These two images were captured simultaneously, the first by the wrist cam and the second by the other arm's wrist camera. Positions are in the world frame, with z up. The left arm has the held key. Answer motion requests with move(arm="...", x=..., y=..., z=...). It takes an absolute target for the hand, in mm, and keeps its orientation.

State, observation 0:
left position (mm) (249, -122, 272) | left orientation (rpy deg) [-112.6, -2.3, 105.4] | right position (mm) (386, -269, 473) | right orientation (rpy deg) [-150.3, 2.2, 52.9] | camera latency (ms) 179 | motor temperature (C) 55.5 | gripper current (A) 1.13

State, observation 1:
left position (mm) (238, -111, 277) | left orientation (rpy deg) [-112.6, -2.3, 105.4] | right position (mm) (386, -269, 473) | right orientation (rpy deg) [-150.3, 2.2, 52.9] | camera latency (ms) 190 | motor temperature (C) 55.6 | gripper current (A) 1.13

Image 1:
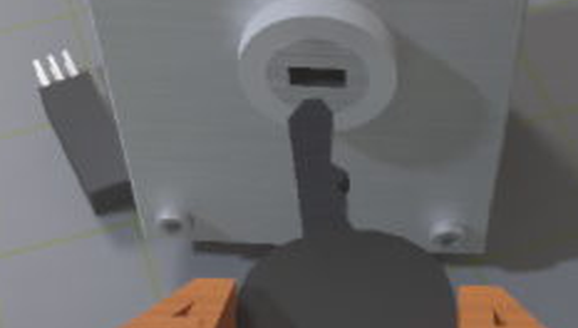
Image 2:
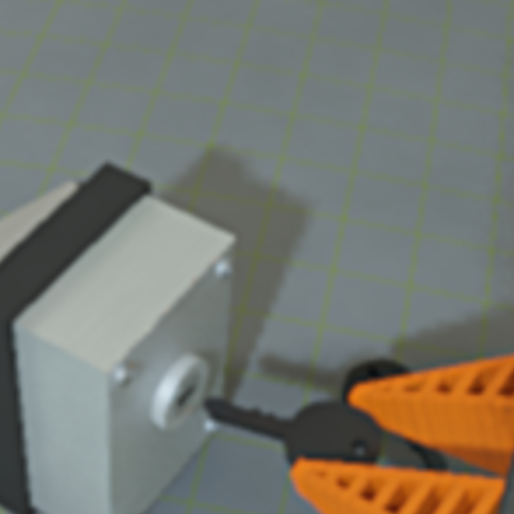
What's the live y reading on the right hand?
-269 mm
